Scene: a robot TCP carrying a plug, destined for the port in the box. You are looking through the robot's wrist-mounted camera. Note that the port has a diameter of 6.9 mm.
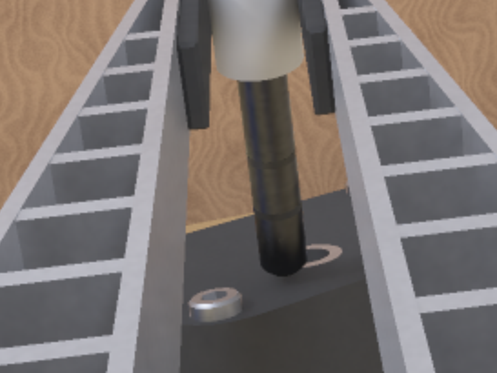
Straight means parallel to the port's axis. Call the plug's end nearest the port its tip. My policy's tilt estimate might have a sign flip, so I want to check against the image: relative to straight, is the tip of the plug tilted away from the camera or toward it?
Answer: The tip is tilted away from the camera.

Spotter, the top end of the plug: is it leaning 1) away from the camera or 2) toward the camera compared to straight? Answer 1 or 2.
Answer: 2

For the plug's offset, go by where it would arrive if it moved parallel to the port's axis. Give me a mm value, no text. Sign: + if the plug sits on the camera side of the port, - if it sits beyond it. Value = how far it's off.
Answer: 9.5

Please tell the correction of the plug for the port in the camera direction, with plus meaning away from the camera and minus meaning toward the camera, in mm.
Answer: +9.5 mm

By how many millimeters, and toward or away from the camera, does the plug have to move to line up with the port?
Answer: 9.5 mm away from the camera.

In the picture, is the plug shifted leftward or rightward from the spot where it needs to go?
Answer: It's shifted leftward.

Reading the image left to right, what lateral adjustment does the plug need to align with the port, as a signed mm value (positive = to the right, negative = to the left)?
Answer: +3.0 mm

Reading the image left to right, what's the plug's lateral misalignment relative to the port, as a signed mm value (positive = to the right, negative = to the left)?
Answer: -3.0 mm
